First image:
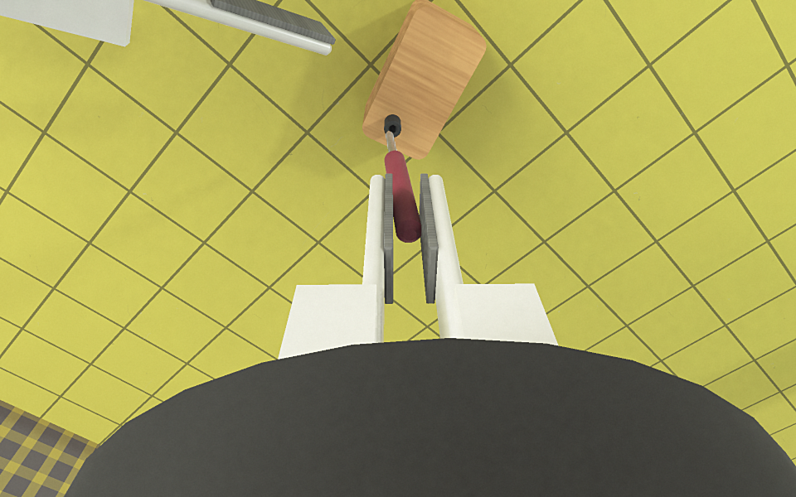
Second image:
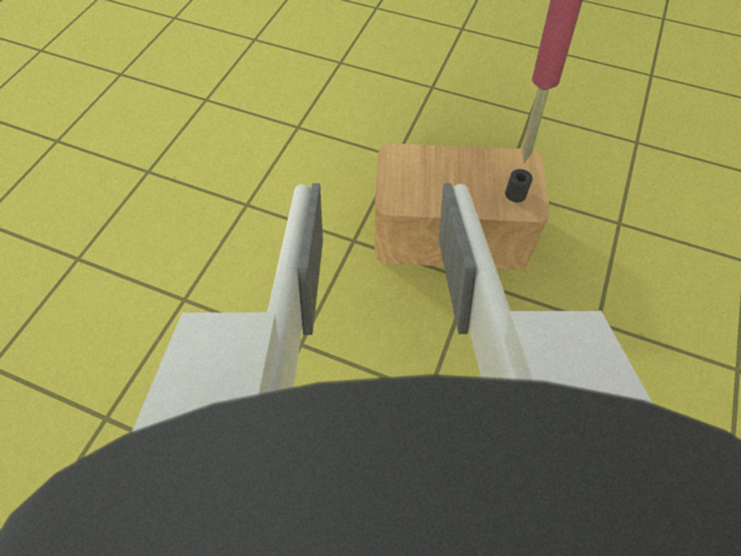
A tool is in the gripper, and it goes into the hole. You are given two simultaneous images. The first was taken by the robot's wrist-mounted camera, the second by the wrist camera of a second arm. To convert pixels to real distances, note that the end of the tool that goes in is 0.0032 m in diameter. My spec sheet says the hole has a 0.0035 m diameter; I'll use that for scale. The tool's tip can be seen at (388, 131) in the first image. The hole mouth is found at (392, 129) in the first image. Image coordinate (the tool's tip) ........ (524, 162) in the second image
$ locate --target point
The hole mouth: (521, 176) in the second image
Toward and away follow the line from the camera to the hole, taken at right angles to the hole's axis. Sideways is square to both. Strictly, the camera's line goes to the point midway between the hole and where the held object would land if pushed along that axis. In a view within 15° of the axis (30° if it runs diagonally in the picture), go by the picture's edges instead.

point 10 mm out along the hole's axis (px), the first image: (392, 137)
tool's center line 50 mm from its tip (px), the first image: (399, 183)
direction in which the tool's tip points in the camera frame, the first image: [-0.09, -0.55, 0.83]
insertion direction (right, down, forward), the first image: [-0.01, -0.55, 0.84]
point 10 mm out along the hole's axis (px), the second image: (528, 155)
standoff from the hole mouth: 9.5 mm
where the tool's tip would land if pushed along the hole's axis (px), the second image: (517, 182)
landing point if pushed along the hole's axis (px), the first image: (388, 123)

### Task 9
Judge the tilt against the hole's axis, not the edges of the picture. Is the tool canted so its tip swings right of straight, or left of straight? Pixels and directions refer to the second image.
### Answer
Right

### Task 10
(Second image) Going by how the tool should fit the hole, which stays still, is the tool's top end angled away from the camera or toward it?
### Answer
The top end is angled 3 degrees away from the camera.

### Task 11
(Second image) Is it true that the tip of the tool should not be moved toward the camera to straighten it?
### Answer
Yes

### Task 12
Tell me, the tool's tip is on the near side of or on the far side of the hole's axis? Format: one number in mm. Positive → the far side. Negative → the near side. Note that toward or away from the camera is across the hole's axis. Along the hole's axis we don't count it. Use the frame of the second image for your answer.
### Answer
-3.1

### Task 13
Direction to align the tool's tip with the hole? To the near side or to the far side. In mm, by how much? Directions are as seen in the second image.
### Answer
far side, 3.1 mm

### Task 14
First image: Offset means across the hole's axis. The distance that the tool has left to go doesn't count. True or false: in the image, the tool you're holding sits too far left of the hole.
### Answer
True

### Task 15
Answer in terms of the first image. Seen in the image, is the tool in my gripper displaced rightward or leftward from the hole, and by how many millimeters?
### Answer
Leftward, 1.7 mm
